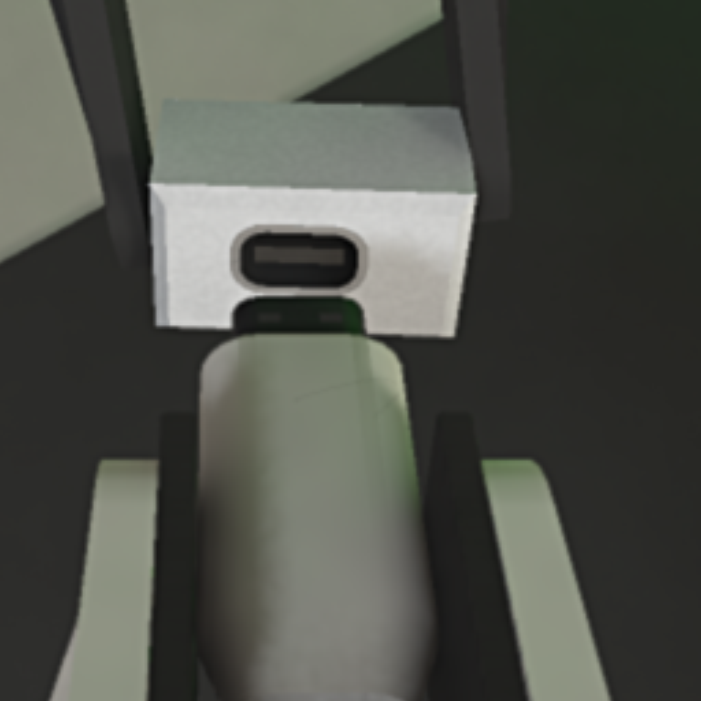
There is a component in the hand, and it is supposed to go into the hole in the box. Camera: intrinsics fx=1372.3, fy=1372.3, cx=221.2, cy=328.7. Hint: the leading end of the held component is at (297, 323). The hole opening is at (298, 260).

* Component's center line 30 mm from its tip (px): (316, 619)
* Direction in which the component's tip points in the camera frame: [0.00, -0.65, 0.76]
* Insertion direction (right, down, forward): [0.06, -0.68, 0.73]
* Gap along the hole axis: 20.0 mm
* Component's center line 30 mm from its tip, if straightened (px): (290, 630)
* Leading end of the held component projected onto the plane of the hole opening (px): (300, 177)
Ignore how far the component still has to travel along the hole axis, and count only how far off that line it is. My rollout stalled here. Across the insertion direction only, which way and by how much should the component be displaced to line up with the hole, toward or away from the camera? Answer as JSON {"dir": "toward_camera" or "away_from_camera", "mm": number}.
{"dir": "away_from_camera", "mm": 10.1}
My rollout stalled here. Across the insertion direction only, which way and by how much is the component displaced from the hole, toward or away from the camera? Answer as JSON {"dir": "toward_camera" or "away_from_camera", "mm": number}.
{"dir": "toward_camera", "mm": 10.1}
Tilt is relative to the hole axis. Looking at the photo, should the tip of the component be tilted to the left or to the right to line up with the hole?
To the right.
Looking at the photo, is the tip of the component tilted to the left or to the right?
To the left.
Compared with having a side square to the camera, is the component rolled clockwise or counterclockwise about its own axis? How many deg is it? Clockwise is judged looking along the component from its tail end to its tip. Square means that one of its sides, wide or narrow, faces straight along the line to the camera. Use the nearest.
Clockwise, 5°
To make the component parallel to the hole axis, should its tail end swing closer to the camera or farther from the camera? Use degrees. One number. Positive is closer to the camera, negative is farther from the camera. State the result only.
-2
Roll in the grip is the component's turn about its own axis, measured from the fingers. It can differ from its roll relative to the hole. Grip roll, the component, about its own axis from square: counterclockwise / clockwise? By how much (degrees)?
0°
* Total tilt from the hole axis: 4°
